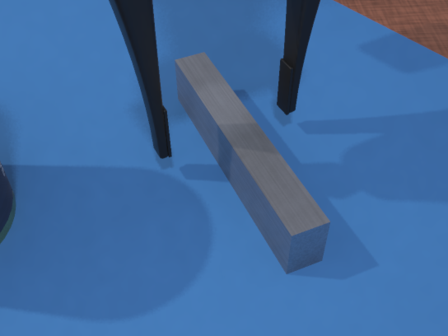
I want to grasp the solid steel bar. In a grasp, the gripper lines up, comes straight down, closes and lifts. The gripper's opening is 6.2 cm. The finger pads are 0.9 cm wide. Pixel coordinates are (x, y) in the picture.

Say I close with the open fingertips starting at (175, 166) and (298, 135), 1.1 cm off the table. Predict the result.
It's held firmly, and lifts cleanly.
